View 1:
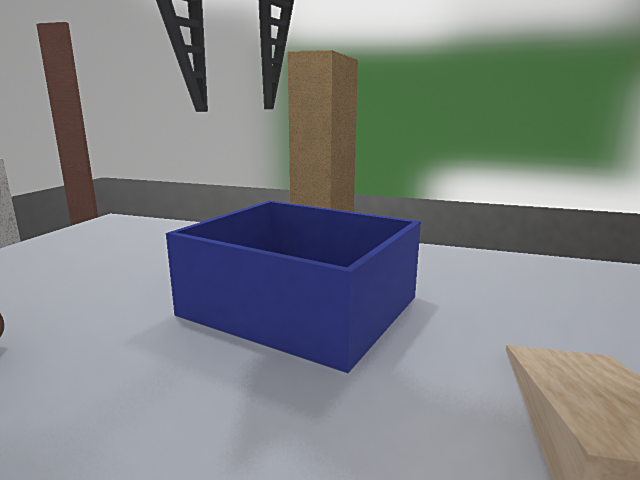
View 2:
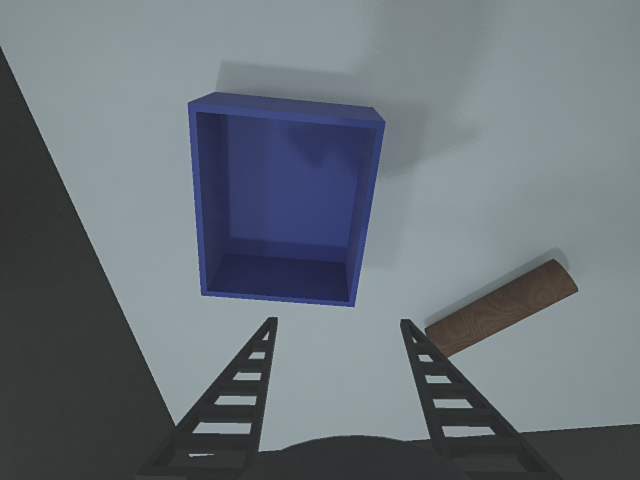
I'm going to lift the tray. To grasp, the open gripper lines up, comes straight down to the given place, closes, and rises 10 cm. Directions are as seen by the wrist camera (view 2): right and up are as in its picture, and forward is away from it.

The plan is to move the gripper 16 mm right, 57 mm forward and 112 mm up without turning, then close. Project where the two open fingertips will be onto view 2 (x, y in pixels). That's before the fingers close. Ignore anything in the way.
(315, 113) and (406, 115)

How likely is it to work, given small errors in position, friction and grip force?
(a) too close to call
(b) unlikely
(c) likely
b
